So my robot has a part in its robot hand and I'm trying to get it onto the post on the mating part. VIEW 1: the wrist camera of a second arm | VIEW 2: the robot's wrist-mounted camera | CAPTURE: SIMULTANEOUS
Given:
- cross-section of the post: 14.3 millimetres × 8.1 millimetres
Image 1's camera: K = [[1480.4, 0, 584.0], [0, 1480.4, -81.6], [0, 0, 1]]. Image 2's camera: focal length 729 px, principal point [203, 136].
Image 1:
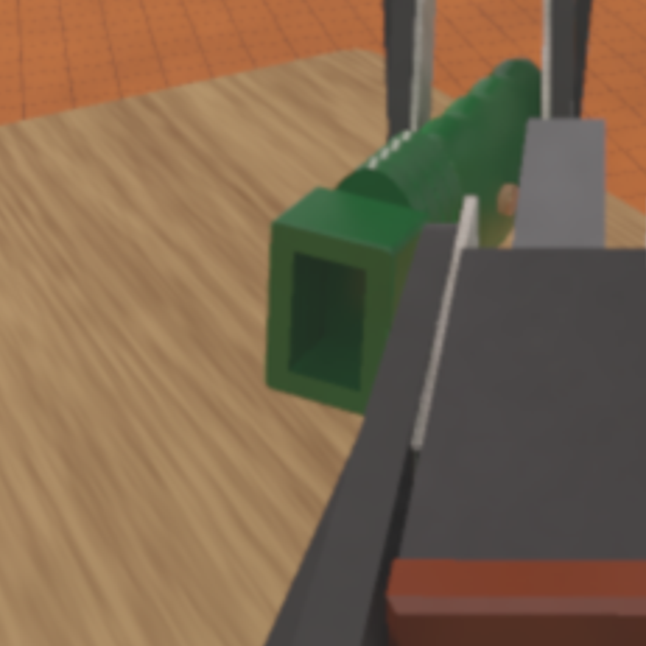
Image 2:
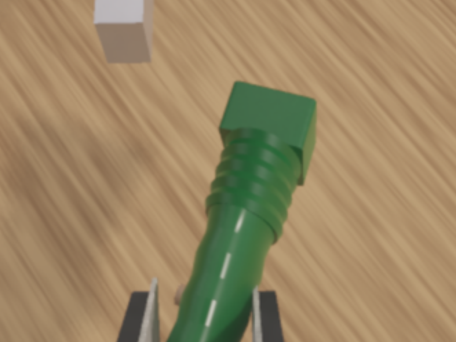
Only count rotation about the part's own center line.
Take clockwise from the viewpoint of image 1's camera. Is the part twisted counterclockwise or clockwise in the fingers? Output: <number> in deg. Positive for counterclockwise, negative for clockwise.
-6
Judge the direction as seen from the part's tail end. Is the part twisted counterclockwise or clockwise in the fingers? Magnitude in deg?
counterclockwise, 6 degrees
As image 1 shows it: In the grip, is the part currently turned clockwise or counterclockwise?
clockwise
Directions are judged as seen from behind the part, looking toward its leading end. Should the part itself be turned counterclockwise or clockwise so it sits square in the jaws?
clockwise
